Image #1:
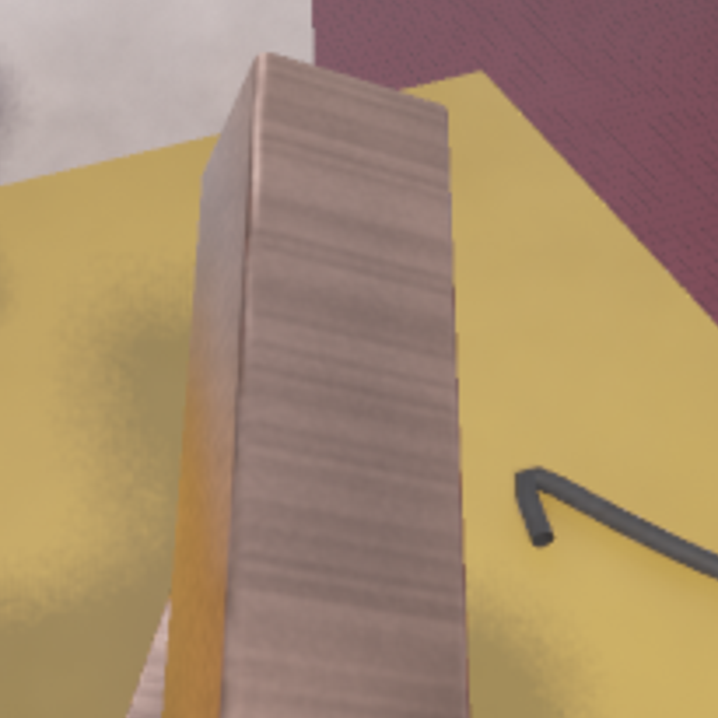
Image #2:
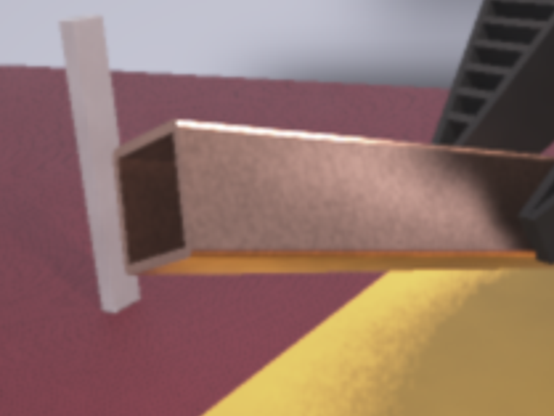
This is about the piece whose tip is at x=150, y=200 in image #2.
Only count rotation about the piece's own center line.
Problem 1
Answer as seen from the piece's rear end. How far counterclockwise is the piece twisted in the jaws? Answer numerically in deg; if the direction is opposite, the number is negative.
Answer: -22

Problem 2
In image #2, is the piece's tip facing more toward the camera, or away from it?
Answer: Toward

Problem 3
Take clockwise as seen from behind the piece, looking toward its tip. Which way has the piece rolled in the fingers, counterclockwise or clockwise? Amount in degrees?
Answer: Clockwise, 22°

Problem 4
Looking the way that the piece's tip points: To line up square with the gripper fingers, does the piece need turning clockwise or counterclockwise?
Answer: Counterclockwise
